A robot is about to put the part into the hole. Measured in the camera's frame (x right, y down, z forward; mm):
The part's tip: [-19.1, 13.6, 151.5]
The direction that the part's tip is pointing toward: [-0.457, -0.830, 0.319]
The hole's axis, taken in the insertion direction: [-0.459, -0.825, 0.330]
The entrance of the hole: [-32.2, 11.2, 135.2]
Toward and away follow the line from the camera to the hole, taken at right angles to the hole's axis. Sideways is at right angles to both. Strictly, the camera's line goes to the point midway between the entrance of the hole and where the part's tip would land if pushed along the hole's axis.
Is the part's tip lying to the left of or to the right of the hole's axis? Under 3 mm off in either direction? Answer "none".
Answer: right
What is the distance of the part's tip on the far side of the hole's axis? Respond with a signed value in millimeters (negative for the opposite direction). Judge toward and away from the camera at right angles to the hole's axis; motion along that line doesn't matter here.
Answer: 16
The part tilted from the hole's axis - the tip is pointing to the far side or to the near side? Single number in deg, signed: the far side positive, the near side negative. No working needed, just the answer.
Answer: -1
